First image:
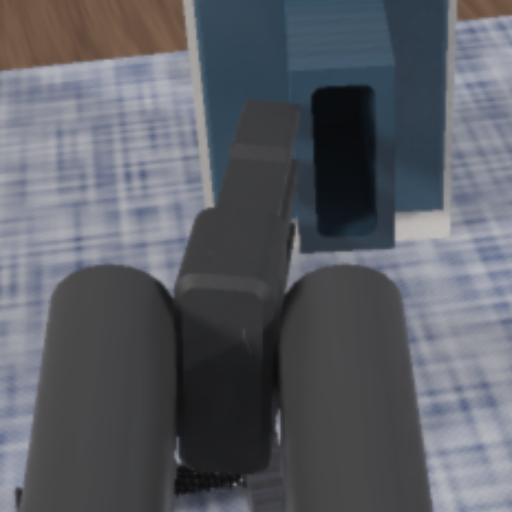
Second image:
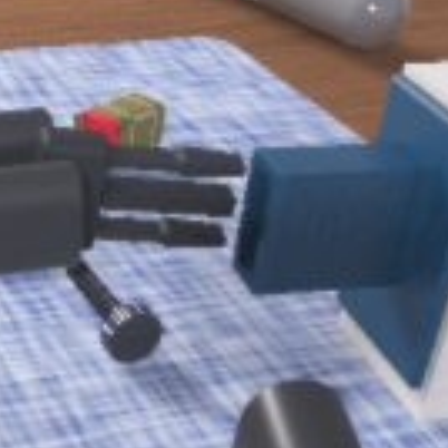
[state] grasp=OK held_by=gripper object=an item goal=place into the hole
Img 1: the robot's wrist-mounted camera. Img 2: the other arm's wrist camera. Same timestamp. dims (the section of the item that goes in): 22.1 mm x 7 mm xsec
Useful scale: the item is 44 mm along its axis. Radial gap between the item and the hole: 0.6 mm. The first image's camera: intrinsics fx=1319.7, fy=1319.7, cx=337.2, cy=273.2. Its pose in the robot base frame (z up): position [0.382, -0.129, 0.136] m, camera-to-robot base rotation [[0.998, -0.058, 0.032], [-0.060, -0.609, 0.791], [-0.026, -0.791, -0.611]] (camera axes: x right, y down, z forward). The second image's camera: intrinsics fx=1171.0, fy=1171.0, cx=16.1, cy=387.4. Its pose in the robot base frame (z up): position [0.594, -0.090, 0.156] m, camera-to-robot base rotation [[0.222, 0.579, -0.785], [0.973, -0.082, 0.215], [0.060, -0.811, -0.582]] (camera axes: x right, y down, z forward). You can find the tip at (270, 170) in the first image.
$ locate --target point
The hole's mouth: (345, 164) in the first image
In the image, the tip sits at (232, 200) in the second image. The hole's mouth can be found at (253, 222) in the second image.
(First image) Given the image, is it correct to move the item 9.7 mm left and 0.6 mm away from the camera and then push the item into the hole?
No. That move goes the wrong way. Swing the item's tail end 7 degrees right and 3 degrees away from the camera, pivoting on its tip. Roll it 4 degrees counterclockwise, as seen from its tail end. Move the item 9.7 mm right and 0.6 mm away from the camera. Then guide it straight in.
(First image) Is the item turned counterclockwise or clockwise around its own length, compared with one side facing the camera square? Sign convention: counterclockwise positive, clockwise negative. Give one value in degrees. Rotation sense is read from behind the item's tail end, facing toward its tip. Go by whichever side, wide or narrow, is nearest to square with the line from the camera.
10
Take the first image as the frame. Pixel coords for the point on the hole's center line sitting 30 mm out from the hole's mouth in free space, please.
(362, 309)
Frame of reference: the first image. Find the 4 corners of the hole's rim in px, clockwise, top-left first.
(310, 87), (375, 83), (377, 234), (317, 238)
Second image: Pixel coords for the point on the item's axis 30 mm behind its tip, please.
(97, 192)
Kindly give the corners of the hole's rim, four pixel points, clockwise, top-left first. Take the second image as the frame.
(255, 164), (271, 181), (250, 280), (236, 261)
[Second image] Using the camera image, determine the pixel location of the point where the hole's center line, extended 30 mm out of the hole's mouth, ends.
(118, 230)
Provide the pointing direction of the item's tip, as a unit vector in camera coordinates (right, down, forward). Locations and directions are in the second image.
[0.99, 0.04, 0.14]
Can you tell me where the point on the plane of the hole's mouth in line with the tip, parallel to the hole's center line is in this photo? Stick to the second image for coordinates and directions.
(236, 200)
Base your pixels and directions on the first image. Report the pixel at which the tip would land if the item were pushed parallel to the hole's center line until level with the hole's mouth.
(270, 166)
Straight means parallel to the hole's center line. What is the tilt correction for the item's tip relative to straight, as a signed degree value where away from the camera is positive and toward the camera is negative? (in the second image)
+5°
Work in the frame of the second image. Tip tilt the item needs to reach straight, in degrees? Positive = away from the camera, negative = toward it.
+5°
